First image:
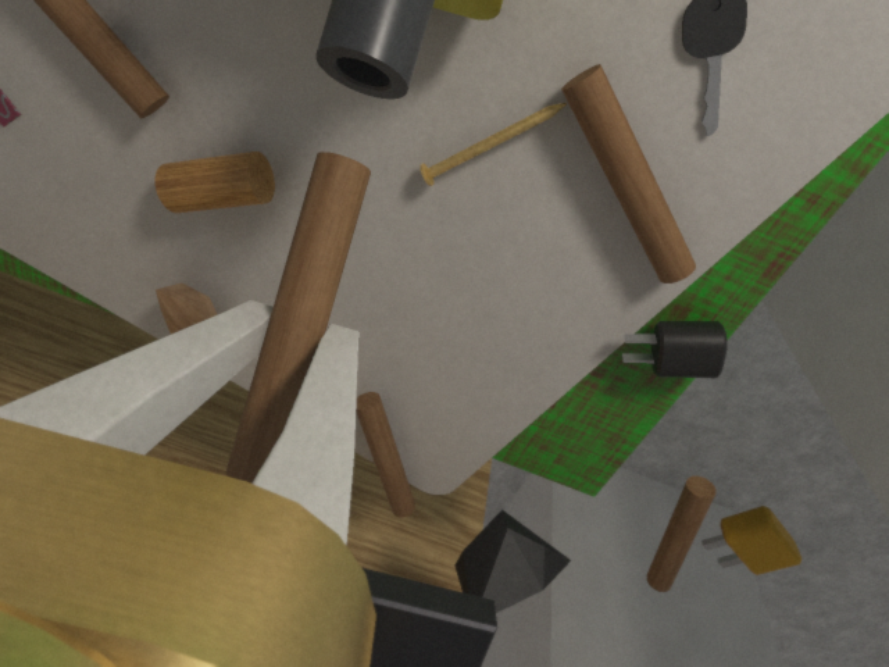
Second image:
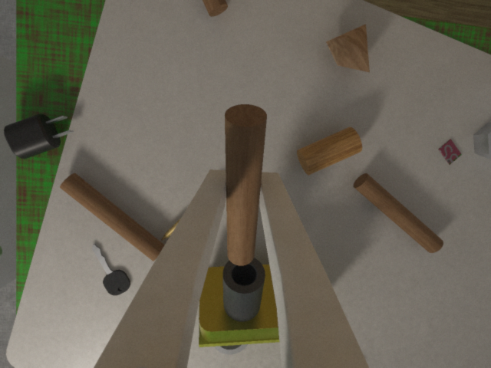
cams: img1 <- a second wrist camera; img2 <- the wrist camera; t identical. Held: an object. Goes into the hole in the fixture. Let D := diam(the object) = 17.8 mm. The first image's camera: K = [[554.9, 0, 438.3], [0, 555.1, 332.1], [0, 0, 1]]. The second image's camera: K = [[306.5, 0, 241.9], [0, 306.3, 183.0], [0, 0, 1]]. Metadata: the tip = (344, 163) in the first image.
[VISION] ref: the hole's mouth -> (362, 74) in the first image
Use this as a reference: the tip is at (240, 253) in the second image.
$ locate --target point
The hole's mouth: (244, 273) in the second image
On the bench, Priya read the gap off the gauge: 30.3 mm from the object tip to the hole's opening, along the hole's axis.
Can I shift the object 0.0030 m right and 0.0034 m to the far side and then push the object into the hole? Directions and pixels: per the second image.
Yes. It's already straight, so go ahead.
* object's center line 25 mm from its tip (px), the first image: (322, 238)
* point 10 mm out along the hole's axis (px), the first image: (353, 104)
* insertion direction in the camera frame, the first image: [0.28, -0.96, 0.01]
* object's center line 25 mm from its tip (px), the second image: (241, 230)
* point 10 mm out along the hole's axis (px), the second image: (244, 266)
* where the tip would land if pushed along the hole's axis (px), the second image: (239, 277)
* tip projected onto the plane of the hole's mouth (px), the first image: (371, 73)
